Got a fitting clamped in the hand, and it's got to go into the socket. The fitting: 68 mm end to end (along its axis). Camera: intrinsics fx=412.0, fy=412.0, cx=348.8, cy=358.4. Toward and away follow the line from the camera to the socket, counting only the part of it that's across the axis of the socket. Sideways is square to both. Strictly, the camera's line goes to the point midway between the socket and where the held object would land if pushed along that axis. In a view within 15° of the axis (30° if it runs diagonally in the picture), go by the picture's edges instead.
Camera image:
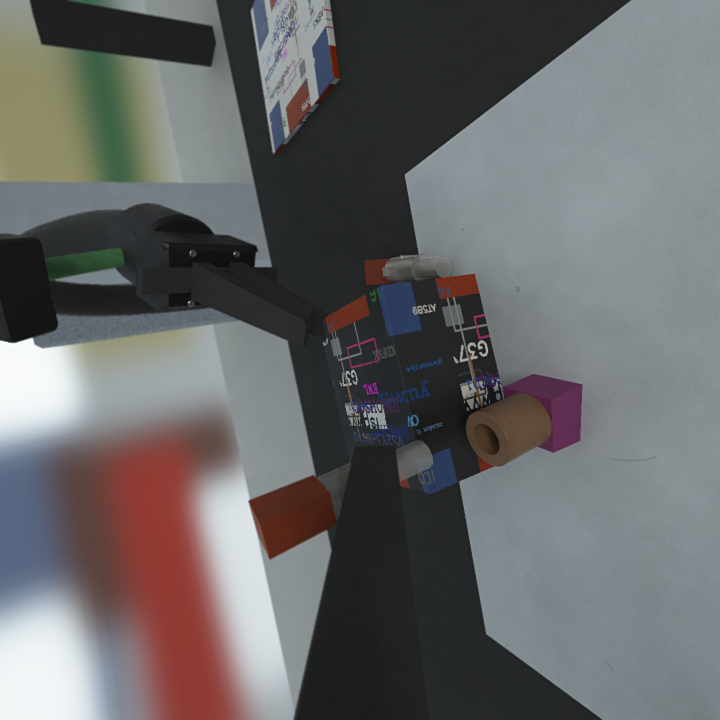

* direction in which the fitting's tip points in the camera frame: [0.87, -0.27, 0.40]

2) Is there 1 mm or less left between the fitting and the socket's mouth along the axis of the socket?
no
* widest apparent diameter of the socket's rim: 35 px
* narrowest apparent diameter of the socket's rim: 21 px
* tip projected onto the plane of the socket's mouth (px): (464, 434)

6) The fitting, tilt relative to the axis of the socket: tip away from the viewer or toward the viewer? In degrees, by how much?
toward, 1°

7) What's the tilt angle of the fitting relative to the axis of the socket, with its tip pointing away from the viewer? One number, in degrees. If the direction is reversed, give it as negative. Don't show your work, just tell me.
-1
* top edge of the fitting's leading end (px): (418, 440)

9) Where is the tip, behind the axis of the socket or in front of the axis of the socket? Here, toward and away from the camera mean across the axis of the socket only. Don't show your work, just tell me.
behind

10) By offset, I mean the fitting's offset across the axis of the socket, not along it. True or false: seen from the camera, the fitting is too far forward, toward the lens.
False
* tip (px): (424, 453)
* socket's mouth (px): (486, 439)
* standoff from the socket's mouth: 21.6 mm
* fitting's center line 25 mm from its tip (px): (370, 478)
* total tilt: 2°
